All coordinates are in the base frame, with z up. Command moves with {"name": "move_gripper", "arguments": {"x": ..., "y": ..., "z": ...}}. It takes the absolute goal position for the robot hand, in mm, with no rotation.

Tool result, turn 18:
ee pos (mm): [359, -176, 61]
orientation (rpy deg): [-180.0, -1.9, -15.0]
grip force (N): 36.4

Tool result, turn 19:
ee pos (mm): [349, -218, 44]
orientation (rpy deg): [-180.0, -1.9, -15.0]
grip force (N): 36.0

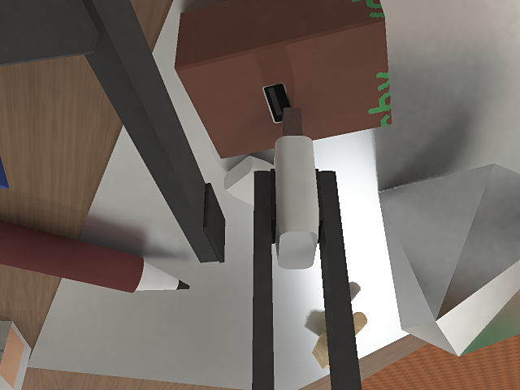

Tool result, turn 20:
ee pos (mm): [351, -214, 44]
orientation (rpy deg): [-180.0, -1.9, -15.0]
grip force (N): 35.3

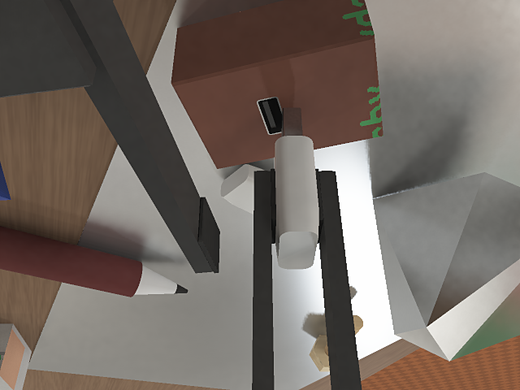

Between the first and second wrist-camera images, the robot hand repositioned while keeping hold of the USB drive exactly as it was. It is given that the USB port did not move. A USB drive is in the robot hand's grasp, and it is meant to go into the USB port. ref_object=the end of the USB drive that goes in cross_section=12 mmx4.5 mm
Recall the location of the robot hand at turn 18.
[359, -176, 61]
